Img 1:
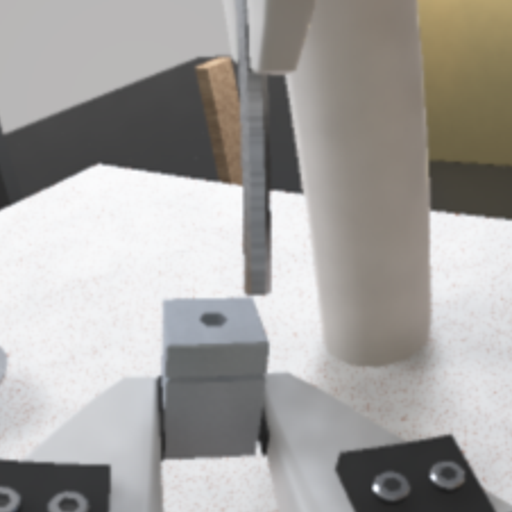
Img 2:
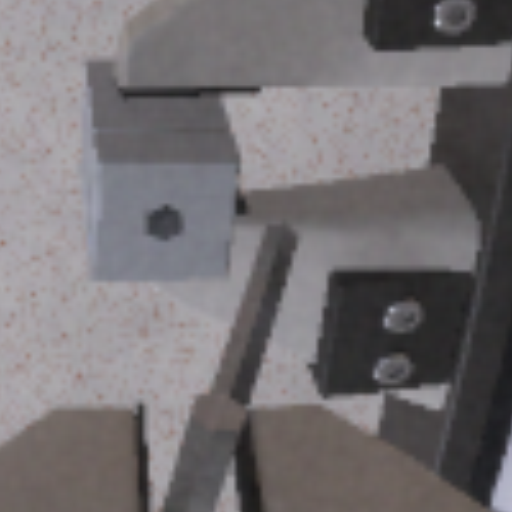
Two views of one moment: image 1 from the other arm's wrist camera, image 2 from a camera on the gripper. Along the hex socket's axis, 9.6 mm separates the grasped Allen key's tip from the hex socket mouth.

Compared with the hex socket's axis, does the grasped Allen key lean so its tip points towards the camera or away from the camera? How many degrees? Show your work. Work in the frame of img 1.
If it were straight, the grasped Allen key would be seen about 61° from end-on
It's seen about 81° from end-on
Its tail end leans 81 - 61 = 20° away from the camera, so its tip points towards the camera
Final answer: 20 deg towards
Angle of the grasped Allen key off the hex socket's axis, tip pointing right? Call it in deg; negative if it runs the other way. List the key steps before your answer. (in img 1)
Tip at (257, 294)
20 mm back along its center line: (255, 142)
If it were straight, that would be at (267, 147)
The difference has a component of 10.7 px left
At about 7.84 px/mm, that's 10.7 / 7.84 = 1.4 mm
Its tail end leans asin(1.4 / 20) = 4° that way, so its tip points right
Final answer: +4
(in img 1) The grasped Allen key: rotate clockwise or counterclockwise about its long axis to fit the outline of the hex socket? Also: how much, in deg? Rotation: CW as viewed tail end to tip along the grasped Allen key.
Unclear from this view: somewhere between 8 deg clockwise and 25 deg counterclockwise. A closer look or another angle would help.
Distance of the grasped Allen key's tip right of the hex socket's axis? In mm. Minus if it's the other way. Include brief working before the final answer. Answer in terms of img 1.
Tip at (257, 294), hex socket at (213, 319)
Gap along the axis ≈ 9.6 mm
Pushed straight in, it lands at (251, 354)
Its miss has a component of 40.9 px right
Scale that way ≈ 6.87 px/mm
Offset = 40.9 / 6.87 = 6.0 mm
Final answer: +6.0
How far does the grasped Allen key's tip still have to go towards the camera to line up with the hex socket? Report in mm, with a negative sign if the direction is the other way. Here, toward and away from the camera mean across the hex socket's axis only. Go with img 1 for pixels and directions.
-8.8
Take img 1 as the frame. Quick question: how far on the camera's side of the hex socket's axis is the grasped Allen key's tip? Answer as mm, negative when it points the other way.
+8.8
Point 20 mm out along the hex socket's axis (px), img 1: (219, 196)
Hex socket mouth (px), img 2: (165, 223)
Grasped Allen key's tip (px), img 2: (281, 237)
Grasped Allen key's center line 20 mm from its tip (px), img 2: (240, 365)
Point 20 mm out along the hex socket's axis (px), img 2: (188, 343)
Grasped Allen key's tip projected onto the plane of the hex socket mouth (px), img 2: (264, 186)
